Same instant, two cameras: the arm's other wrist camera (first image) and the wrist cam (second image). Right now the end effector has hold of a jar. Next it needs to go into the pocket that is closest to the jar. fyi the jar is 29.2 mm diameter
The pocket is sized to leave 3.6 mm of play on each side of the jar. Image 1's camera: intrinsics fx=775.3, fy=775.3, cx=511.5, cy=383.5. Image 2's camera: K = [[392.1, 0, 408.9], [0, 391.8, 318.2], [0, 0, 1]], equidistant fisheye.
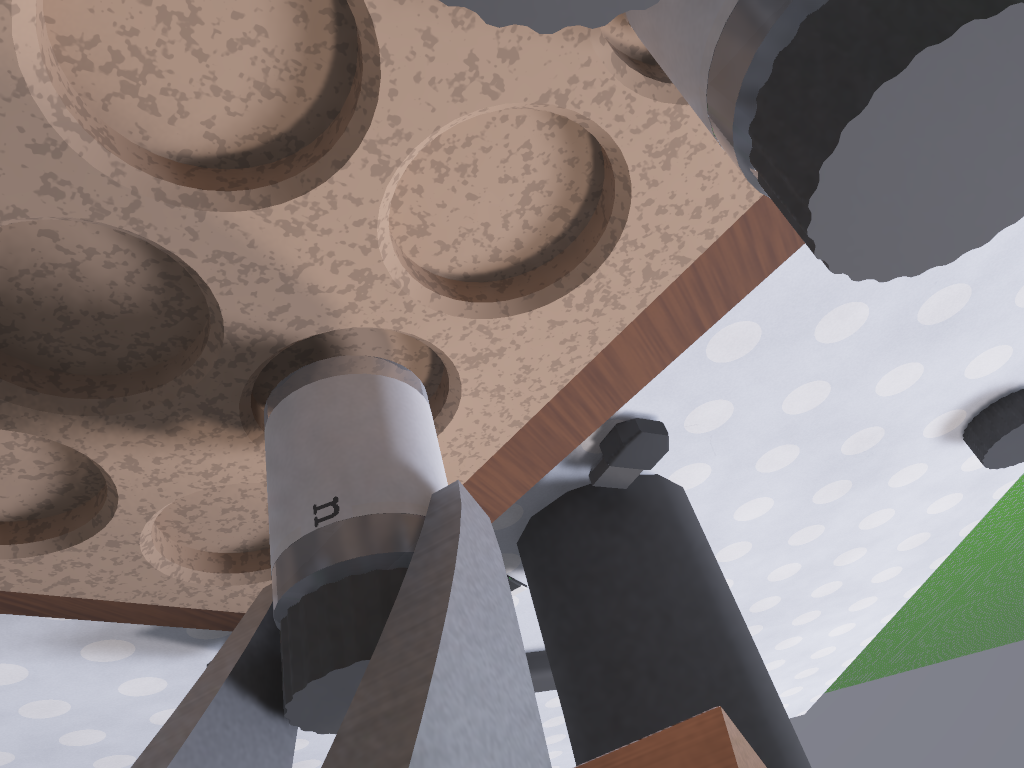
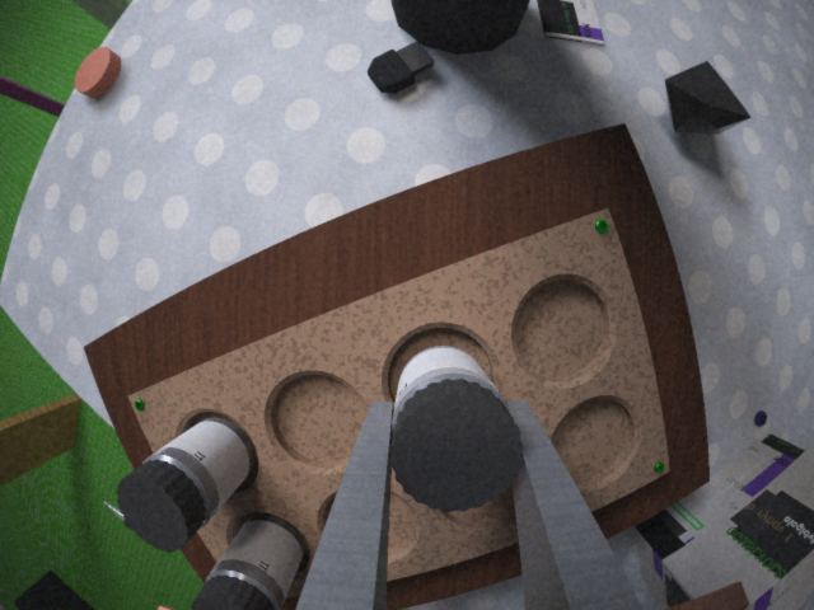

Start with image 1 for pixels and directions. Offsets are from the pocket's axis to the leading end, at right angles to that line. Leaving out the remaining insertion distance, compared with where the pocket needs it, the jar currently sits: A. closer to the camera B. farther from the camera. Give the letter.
A

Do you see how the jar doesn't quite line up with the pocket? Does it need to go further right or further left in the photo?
It needs to go further right.
